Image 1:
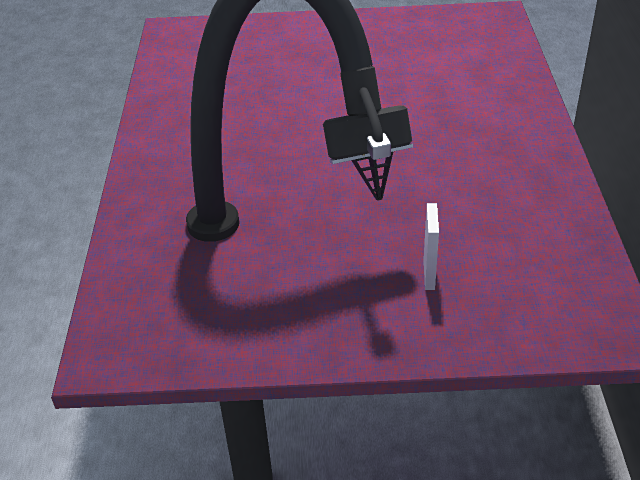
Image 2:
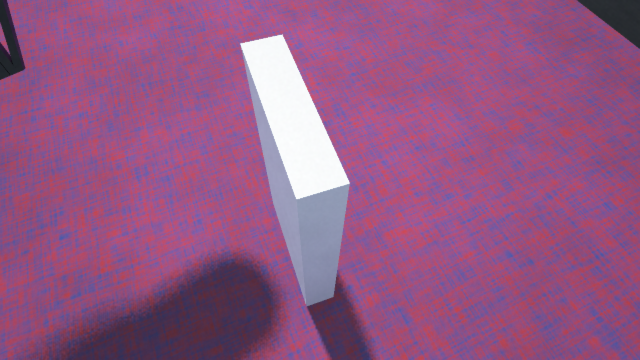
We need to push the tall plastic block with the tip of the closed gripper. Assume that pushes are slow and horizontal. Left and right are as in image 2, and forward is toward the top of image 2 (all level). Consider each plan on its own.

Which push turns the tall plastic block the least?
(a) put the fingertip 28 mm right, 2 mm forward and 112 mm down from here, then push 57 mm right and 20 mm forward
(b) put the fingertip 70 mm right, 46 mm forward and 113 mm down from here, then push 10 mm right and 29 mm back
(b)
